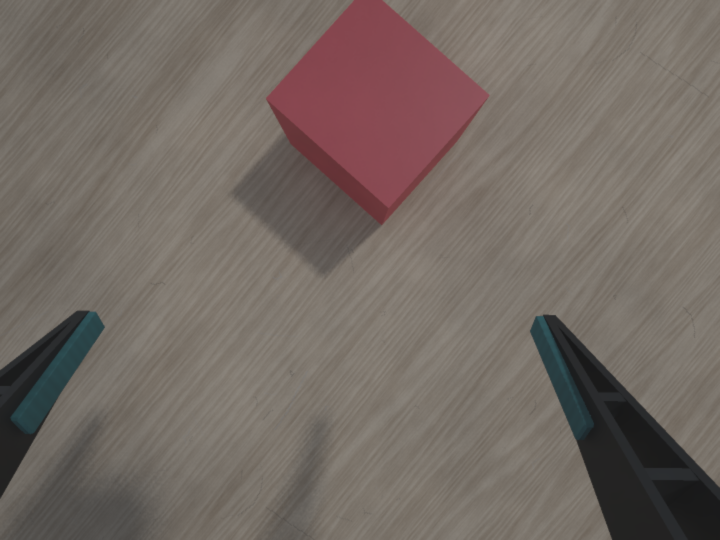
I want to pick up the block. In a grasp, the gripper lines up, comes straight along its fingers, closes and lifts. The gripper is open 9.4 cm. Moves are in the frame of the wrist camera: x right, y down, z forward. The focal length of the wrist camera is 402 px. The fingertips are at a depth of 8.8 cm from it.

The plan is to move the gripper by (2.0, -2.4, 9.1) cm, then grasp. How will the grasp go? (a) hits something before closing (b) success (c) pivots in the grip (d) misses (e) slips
d

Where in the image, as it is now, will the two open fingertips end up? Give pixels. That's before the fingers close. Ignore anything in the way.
(278, 240) and (489, 242)

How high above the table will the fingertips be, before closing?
1.2 cm
